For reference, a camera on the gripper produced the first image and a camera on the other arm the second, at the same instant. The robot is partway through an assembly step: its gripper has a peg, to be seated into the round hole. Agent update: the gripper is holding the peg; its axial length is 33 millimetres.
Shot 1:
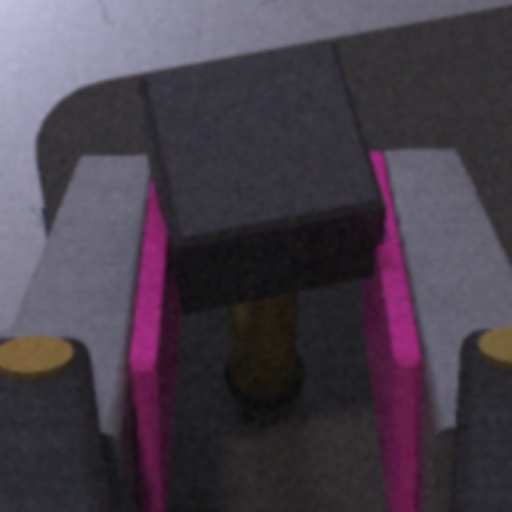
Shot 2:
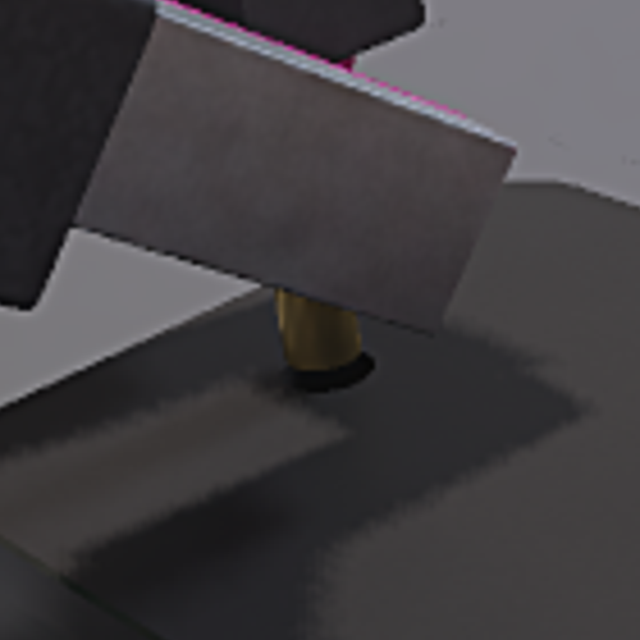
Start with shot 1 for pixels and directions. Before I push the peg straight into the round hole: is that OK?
Yes. It's lined up and straight, so guide it straight in.
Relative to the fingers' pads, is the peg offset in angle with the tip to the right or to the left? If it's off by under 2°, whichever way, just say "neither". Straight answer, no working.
neither
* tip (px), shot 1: x=263, y=367
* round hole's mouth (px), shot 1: x=264, y=373
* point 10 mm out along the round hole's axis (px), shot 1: x=263, y=314
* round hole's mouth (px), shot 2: x=328, y=369
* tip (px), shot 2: x=322, y=352
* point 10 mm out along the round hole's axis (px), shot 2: x=309, y=243
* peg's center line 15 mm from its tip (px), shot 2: x=294, y=158
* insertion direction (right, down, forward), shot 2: [0.11, 0.87, 0.47]
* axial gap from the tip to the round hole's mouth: 1 mm
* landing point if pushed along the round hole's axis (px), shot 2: x=325, y=369
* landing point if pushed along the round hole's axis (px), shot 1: x=263, y=375
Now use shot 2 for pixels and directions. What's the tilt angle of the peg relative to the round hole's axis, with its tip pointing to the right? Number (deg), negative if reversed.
0.0
